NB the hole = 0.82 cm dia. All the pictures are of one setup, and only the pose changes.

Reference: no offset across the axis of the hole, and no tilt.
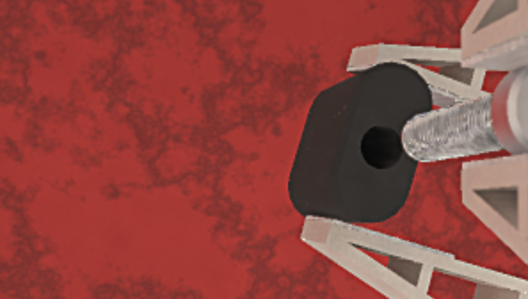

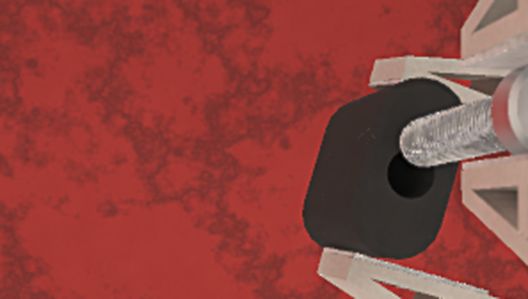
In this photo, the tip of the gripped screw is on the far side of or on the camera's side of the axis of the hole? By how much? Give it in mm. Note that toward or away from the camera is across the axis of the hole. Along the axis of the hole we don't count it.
Far side, 2.6 mm
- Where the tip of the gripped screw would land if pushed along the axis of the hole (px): (421, 143)
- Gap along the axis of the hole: 0.2 mm
